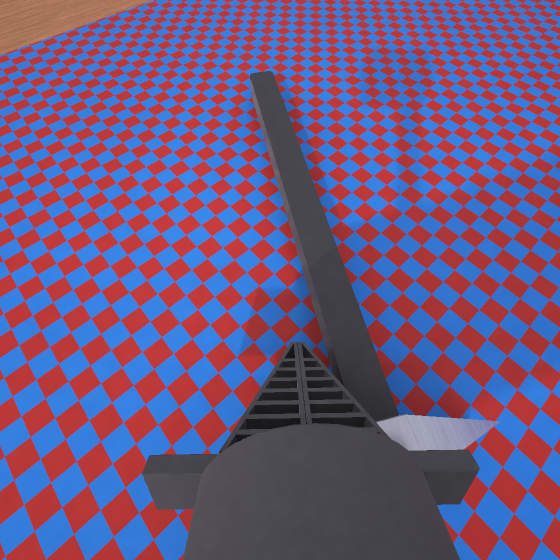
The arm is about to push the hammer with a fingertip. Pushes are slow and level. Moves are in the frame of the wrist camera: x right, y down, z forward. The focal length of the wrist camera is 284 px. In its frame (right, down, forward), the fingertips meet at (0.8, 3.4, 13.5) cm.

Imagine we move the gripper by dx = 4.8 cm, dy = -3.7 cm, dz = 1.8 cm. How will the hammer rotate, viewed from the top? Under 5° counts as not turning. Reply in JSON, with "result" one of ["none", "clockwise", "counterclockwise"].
{"result": "clockwise"}

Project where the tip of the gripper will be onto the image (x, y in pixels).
(383, 274)

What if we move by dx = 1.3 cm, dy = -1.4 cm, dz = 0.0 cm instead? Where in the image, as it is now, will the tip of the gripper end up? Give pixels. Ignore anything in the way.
(325, 321)

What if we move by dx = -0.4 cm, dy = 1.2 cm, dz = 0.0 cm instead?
(289, 377)
